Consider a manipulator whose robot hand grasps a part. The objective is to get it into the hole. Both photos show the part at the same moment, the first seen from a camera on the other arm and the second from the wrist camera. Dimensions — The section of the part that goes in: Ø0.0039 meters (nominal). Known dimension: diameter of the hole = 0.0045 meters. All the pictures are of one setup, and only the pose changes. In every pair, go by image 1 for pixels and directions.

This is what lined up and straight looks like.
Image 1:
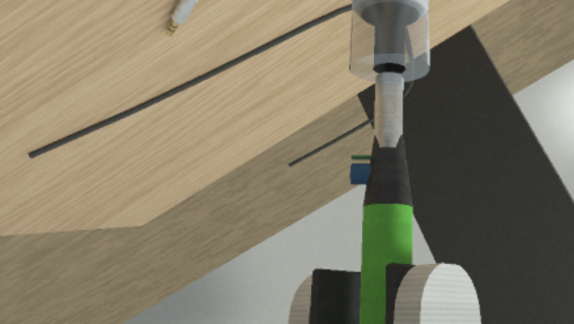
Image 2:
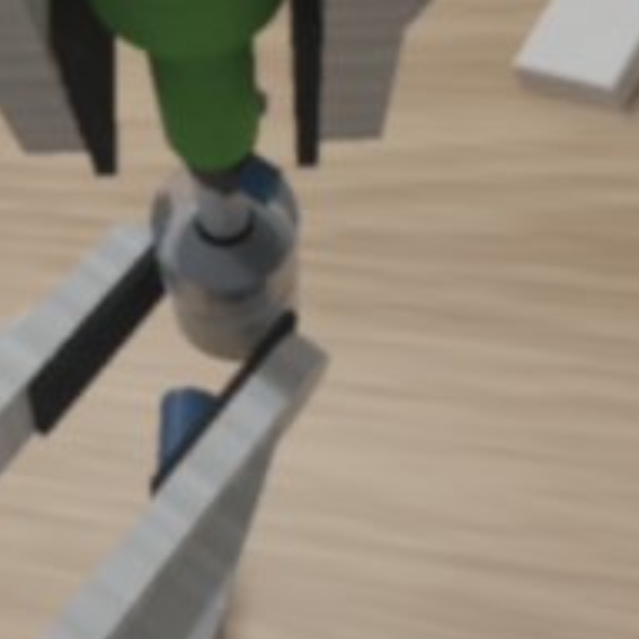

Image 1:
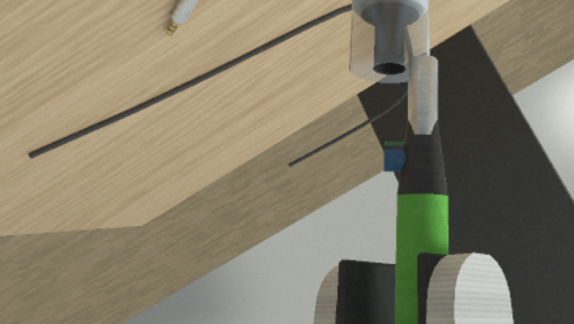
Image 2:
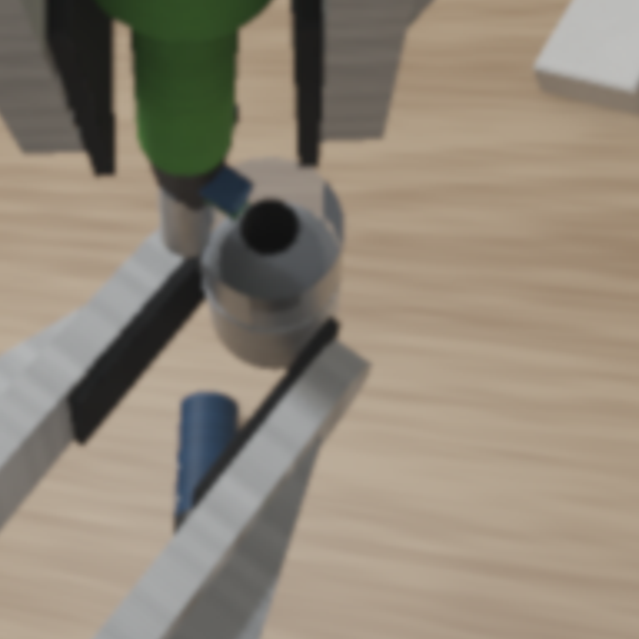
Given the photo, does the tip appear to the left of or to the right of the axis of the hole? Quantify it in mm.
right, 4.7 mm

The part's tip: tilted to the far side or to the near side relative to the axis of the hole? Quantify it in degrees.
near side, 5°

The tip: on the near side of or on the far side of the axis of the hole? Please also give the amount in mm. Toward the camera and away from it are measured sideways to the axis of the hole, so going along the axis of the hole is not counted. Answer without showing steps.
near side, 4.4 mm

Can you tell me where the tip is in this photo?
(422, 59)

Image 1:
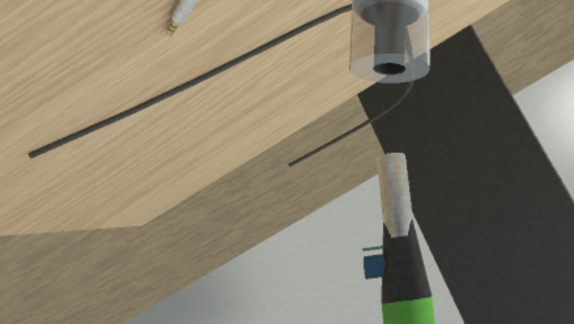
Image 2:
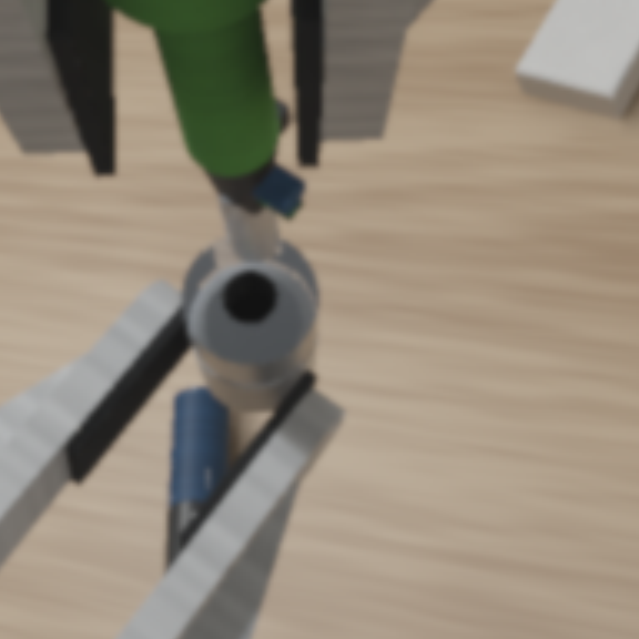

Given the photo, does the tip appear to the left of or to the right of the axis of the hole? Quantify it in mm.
right, 0.3 mm

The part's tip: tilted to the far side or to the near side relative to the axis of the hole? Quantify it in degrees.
near side, 3°

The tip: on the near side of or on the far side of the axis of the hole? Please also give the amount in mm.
far side, 1.5 mm

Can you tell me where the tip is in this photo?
(390, 155)

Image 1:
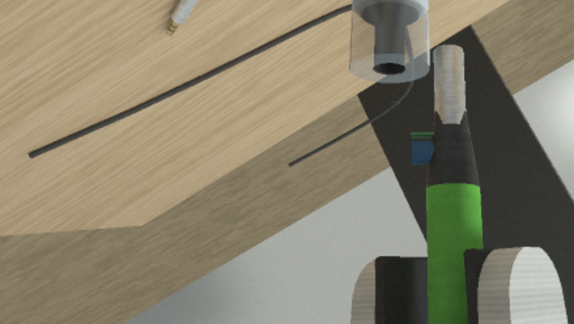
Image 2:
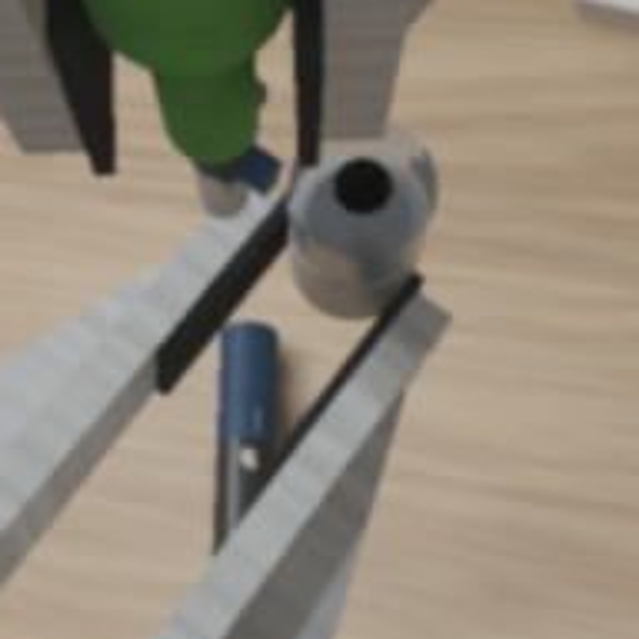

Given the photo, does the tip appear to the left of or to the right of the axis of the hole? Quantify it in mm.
right, 8.1 mm

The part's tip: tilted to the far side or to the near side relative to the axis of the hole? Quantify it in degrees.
0°

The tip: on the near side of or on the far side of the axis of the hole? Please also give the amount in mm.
near side, 6.9 mm

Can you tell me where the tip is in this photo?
(448, 50)

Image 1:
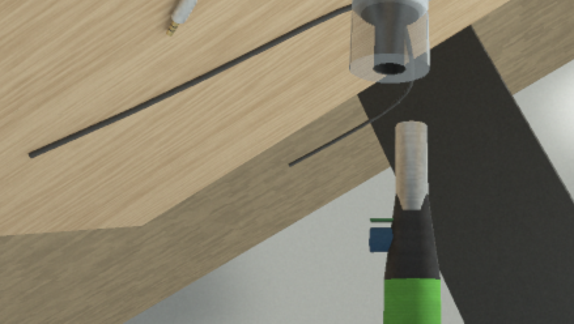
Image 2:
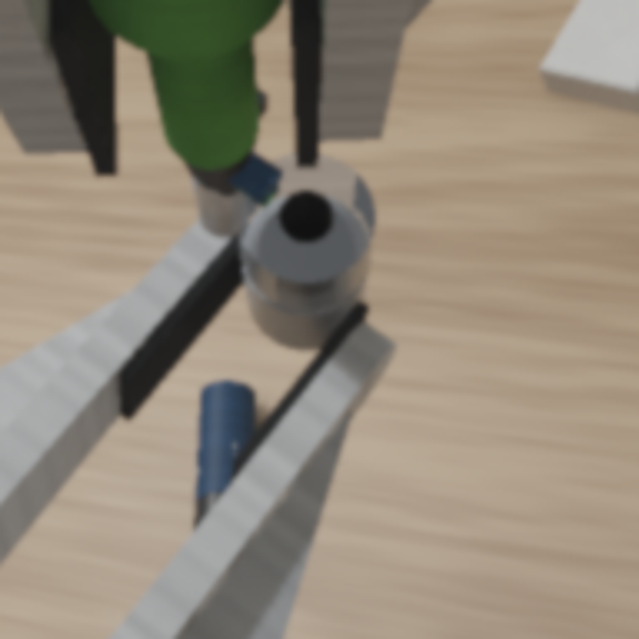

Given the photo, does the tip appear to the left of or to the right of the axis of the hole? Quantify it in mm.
right, 3.0 mm

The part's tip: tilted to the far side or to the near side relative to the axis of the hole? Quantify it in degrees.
0°

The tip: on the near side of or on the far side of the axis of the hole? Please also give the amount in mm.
near side, 6.5 mm

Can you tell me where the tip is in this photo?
(411, 125)

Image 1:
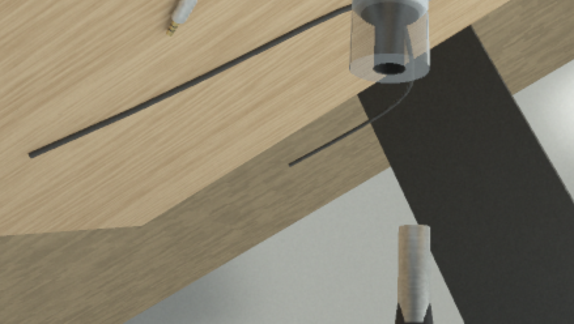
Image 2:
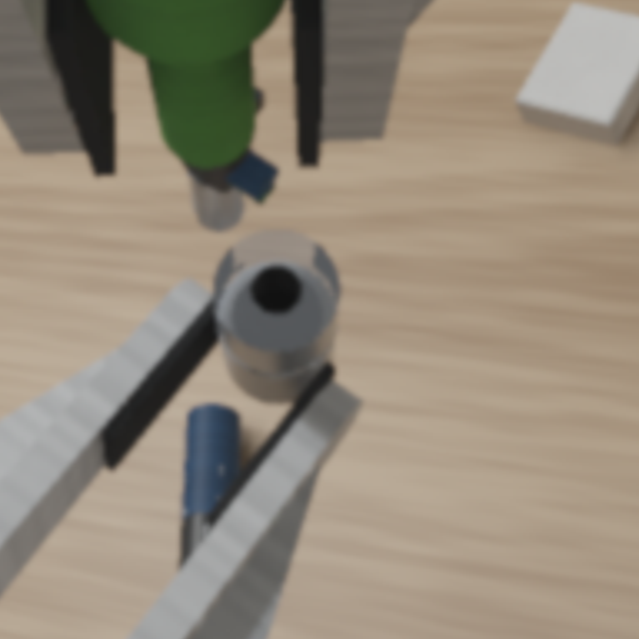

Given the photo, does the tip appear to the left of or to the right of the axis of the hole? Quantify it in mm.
right, 3.4 mm

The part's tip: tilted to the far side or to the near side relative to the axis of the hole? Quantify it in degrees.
0°

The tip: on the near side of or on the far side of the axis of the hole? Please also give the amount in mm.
near side, 2.4 mm

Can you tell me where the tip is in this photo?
(414, 226)
